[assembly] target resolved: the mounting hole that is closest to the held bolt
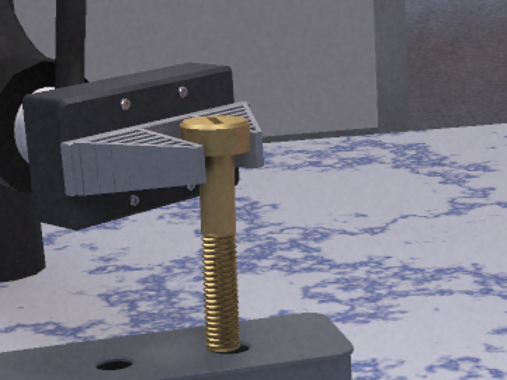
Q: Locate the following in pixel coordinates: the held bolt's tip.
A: (222, 347)
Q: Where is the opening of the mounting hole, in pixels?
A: (231, 347)
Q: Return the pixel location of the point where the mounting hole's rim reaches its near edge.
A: (231, 353)
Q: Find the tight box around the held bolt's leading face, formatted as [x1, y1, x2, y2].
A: [206, 343, 238, 352]
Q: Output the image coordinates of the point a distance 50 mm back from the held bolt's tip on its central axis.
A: (218, 239)
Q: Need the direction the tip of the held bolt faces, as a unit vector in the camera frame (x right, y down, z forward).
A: [0.03, 0.96, 0.26]
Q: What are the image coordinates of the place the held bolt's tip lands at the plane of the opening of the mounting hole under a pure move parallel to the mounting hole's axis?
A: (223, 350)
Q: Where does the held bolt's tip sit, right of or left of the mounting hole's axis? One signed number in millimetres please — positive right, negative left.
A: -3.7
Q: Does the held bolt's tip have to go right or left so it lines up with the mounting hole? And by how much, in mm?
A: Right, 3.7 mm
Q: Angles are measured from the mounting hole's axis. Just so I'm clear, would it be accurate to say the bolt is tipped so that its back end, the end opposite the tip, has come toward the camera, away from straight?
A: No
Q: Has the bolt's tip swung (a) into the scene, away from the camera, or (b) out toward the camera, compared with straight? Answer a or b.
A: b
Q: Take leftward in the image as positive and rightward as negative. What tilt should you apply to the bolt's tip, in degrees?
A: -2°
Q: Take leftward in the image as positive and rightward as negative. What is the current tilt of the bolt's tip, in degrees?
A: 2°
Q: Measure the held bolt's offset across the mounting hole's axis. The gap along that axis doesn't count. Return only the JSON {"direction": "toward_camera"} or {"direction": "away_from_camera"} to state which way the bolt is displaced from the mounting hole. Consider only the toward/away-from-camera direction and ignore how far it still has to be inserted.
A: {"direction": "toward_camera"}
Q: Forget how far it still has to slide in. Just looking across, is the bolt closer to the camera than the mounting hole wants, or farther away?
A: closer
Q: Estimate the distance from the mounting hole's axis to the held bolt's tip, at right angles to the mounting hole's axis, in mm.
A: 5.5 mm
